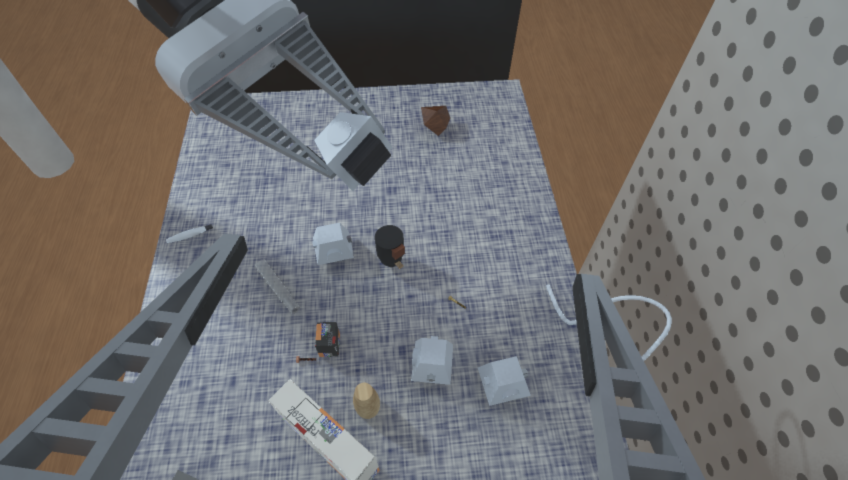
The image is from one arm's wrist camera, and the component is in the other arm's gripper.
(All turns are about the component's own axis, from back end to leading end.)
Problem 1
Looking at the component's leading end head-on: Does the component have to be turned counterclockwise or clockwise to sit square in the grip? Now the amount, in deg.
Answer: Clockwise, 13°

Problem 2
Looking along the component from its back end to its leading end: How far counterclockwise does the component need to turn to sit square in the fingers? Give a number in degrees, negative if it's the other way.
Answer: 13

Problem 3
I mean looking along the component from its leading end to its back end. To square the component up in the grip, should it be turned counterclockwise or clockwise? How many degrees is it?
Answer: Clockwise, 13°

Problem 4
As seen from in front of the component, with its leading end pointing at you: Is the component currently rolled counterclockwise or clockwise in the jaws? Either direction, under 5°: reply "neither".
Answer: Counterclockwise
